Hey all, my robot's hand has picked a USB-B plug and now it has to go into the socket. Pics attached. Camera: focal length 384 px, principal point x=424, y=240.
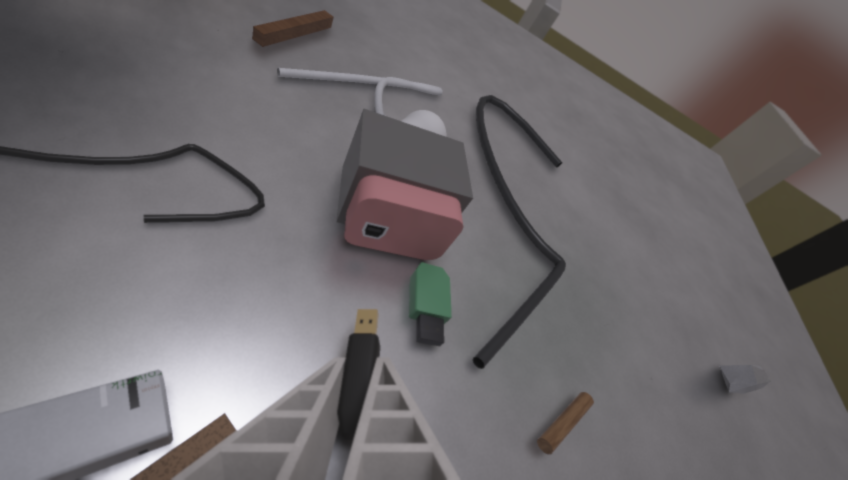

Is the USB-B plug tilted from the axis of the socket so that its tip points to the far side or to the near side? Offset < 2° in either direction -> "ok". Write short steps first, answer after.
If it were straight, the USB-B plug would be seen about 63° from end-on
It's seen about 60° from end-on
Its back end leans 63 - 60 = 3° to the near side, so its tip points to the far side
Final answer: far side
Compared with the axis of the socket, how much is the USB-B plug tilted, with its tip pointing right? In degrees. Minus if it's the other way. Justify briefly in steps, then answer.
Tip at x=368, y=313
30 mm back along its center line: x=359, y=387
If it were straight, that would be at x=365, y=389
The difference has a component of 6.3 px left
At about 2.83 px/mm, that's 6.3 / 2.83 = 2.2 mm
Its back end leans asin(2.2 / 30) = 4° that way, so its tip points right
Final answer: +4
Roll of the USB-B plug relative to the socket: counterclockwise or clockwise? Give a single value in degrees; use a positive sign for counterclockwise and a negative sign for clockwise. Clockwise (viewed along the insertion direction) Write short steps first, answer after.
Across its tip, its midline runs from x=358, y=313 to x=378, y=313
Matched to the socket, that would run from x=359, y=311 to x=378, y=315
So it's rolled about 24° counterclockwise
Final answer: +24
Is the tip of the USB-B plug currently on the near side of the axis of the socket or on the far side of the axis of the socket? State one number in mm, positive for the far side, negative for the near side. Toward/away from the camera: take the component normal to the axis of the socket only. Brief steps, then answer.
Tip at x=368, y=313, socket at x=374, y=231
Gap along the axis ≈ 41.0 mm
Pushed straight in, it lands at x=371, y=234
Its miss has a component of 3.5 px to the far side
Scale that way ≈ 1.33 px/mm
Offset = 3.5 / 1.33 = 2.6 mm
Final answer: +2.6
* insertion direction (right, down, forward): [-0.05, -0.79, 0.61]
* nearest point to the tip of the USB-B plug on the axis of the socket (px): x=371, y=310
